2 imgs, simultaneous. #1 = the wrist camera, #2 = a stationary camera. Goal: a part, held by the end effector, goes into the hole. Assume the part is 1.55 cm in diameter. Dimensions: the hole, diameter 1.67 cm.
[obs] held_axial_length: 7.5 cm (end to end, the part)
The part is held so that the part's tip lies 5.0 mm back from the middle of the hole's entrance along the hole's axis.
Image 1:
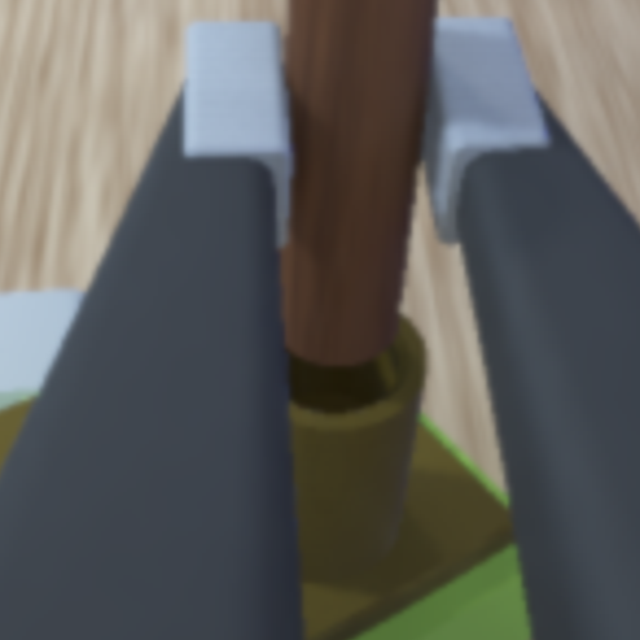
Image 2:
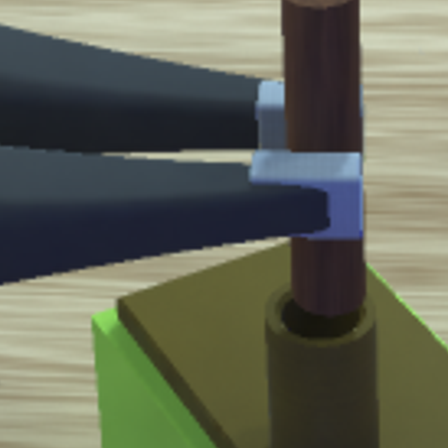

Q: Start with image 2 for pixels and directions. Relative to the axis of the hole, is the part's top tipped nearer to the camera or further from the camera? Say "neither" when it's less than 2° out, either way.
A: neither

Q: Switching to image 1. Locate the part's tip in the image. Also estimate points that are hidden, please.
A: (336, 319)

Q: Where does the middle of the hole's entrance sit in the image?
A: (333, 356)

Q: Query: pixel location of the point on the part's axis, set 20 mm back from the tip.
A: (346, 206)

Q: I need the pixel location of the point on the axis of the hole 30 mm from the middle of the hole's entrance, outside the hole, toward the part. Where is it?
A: (348, 186)

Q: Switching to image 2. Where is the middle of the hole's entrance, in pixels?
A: (320, 310)

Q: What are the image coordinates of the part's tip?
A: (328, 292)

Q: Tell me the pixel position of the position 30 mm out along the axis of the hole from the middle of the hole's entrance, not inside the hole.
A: (316, 194)

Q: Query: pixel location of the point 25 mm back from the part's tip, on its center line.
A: (325, 195)

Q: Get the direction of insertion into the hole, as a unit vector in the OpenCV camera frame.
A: [0.08, 0.91, 0.41]

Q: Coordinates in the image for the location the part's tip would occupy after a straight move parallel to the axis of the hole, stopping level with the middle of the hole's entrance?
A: (329, 311)

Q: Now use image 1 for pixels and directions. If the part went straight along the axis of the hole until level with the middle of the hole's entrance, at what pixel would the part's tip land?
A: (333, 345)

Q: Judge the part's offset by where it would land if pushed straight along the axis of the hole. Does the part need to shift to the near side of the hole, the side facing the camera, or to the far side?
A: near
